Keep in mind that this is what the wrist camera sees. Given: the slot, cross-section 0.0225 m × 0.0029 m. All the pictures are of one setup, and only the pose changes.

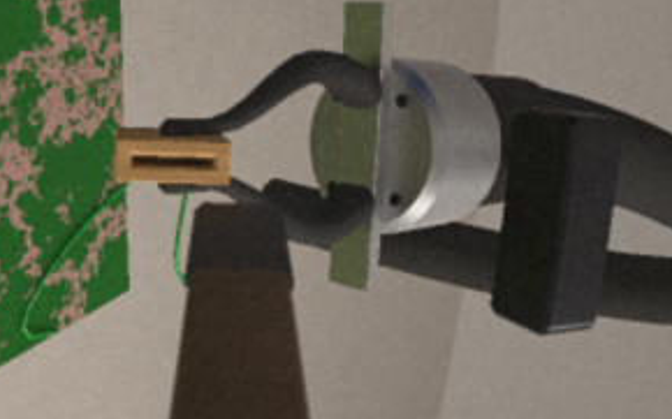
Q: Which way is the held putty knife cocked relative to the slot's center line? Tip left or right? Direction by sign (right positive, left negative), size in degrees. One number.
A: 7
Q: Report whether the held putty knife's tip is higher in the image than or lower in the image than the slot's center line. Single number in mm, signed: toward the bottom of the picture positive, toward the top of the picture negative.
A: 8.5
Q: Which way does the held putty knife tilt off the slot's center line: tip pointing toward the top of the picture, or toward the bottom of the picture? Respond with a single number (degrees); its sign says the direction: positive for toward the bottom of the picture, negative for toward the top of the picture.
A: -8
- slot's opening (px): (173, 161)
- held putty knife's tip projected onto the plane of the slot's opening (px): (229, 192)

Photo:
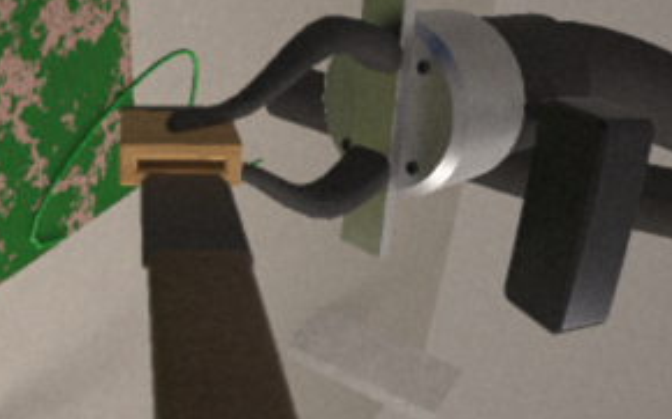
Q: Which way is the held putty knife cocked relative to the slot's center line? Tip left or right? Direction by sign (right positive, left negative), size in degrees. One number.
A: 0
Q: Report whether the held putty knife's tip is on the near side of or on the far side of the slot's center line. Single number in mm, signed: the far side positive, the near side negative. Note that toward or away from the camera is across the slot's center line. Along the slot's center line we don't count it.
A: 0.0
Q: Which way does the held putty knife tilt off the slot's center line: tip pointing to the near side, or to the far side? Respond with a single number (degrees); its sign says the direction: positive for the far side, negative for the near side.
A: 0
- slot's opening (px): (181, 165)
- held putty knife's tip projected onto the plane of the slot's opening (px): (181, 165)

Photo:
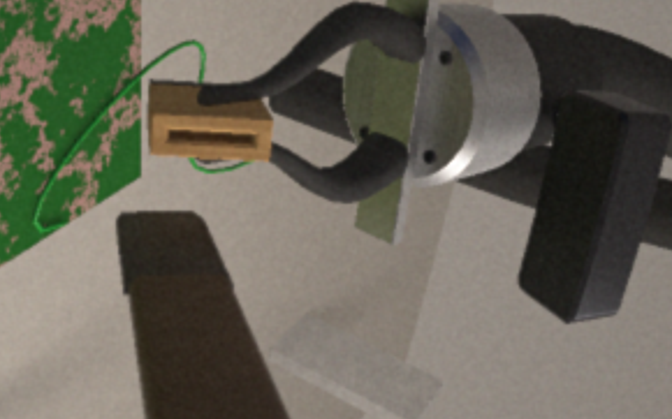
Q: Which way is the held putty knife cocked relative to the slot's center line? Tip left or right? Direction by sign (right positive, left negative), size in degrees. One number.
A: -4
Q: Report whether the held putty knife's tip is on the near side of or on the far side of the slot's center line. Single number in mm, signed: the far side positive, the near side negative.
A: 13.4
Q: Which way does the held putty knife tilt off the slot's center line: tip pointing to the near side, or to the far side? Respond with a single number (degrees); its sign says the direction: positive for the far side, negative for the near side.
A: 4
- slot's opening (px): (211, 137)
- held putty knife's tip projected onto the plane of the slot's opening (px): (155, 197)

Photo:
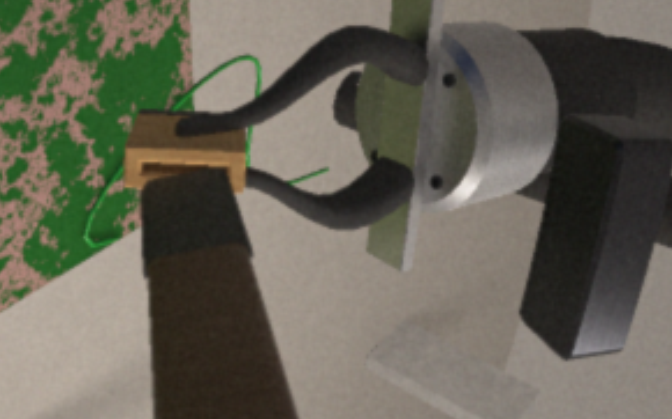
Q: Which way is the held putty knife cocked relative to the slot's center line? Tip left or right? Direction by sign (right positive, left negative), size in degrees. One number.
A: -7
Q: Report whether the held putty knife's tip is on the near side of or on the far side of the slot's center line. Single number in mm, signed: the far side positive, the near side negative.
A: -2.0
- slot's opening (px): (184, 170)
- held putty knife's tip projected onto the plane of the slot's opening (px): (184, 162)

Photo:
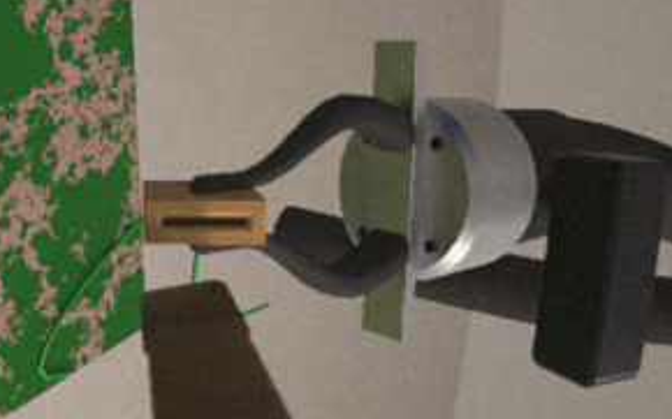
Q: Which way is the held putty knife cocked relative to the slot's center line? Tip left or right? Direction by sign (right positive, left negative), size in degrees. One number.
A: 0
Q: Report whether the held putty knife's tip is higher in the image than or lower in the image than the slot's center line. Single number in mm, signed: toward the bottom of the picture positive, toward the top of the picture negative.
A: 16.4
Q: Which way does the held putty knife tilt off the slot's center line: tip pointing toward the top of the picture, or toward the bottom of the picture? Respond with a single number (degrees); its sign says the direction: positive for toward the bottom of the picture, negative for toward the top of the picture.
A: 2
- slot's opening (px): (206, 222)
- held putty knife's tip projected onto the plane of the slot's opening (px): (181, 284)

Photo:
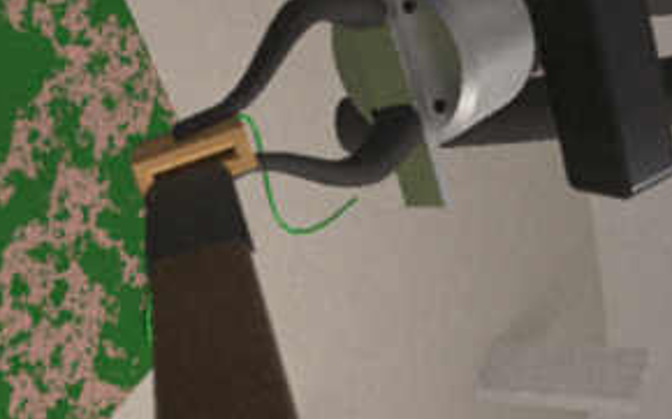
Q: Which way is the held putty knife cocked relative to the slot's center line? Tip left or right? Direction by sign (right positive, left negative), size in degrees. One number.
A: -3
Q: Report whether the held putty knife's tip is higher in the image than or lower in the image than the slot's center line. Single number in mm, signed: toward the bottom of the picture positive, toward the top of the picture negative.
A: 0.2
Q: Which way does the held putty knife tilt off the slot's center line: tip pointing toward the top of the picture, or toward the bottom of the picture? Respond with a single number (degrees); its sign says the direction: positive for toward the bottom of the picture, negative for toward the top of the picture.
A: -9
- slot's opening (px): (193, 165)
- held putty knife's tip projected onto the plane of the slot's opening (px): (185, 166)

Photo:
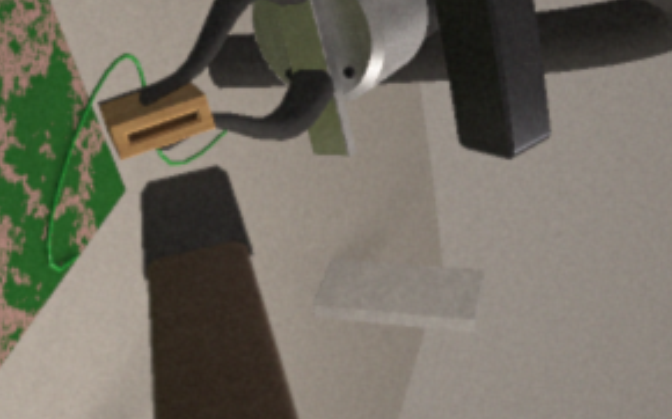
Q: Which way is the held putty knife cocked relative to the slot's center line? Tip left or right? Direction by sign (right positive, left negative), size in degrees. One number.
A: 8
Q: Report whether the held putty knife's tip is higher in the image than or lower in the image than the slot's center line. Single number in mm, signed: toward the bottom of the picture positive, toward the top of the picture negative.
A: -0.6
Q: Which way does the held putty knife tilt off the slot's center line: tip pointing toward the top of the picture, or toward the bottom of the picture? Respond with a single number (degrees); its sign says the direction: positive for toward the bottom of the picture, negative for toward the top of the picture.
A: -3
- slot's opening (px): (163, 127)
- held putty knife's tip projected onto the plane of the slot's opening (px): (148, 126)
